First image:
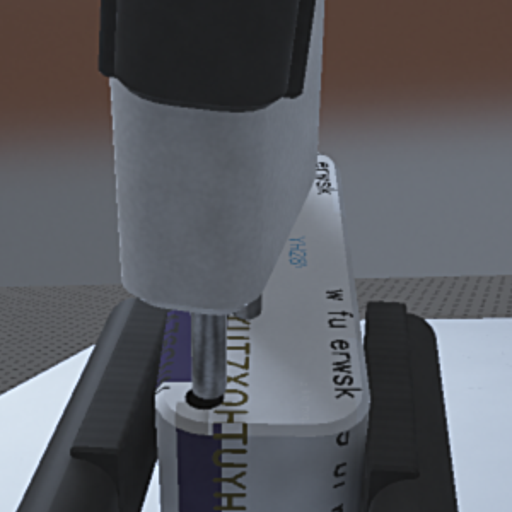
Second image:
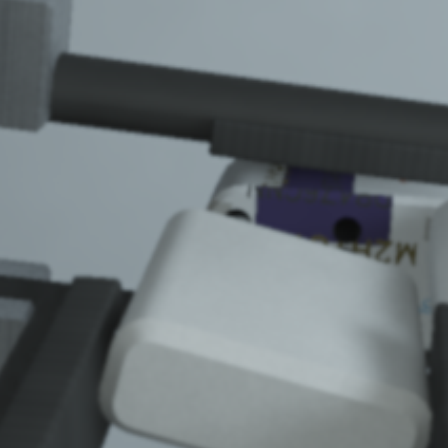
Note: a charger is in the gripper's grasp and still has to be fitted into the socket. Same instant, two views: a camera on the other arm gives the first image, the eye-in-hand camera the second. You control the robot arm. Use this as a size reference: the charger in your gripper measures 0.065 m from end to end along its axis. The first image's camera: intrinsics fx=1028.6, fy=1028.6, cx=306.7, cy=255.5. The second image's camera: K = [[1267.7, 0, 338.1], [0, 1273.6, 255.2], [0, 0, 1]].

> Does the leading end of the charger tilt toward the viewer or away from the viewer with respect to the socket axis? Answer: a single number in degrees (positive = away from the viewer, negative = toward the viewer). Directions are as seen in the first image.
-1
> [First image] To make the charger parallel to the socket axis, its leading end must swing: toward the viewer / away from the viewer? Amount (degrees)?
1 degree away
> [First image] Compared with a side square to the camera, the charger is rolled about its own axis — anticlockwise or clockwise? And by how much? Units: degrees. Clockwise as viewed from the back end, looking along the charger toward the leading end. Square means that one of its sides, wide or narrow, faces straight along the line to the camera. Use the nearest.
15 degrees clockwise
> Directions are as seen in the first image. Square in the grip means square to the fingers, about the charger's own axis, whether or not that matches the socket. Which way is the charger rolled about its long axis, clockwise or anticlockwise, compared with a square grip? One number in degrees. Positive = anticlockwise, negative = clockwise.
-13
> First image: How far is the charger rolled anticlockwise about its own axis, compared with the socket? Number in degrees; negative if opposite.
-13
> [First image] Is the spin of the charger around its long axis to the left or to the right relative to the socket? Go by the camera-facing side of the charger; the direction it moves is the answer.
left
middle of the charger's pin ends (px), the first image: (229, 350)
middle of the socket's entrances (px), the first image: (208, 353)
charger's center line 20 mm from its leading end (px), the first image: (229, 220)
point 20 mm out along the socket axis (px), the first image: (207, 224)
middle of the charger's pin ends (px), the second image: (291, 242)
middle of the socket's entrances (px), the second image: (292, 226)
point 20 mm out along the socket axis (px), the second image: (282, 267)
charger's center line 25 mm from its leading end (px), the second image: (283, 297)
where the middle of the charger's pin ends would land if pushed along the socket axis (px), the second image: (292, 242)
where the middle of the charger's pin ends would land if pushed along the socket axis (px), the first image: (229, 352)
